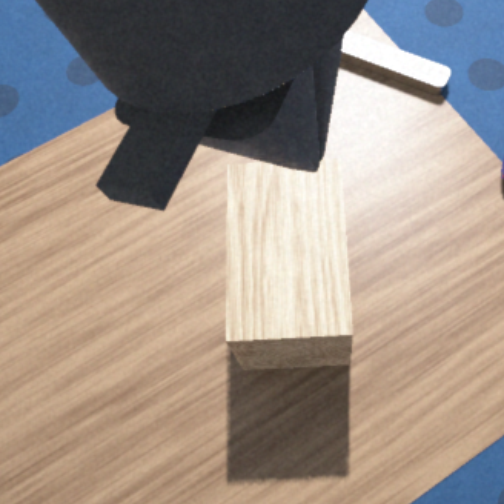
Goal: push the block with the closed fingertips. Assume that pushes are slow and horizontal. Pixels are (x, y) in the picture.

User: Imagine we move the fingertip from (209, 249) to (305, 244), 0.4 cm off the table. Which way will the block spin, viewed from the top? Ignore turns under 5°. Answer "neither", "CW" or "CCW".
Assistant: CW
